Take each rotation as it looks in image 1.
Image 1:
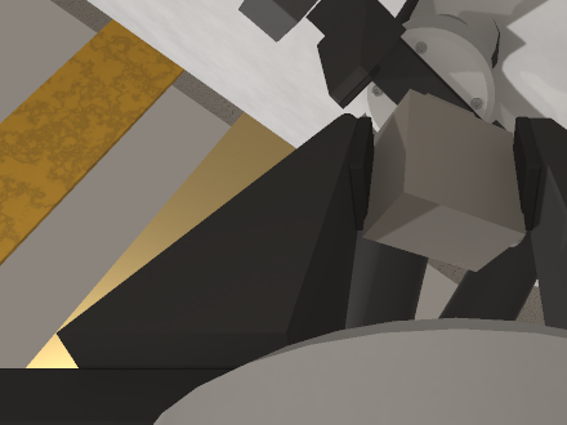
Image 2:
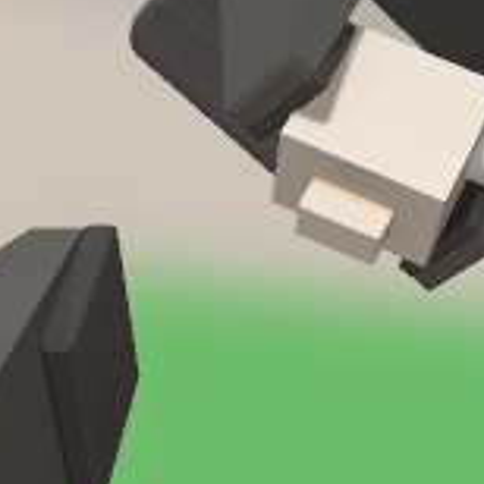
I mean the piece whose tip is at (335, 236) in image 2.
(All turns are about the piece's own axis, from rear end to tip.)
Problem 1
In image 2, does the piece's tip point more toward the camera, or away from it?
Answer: toward
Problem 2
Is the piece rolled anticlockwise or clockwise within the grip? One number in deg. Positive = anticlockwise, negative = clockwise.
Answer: -30
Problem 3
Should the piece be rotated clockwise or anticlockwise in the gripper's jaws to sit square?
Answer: anticlockwise
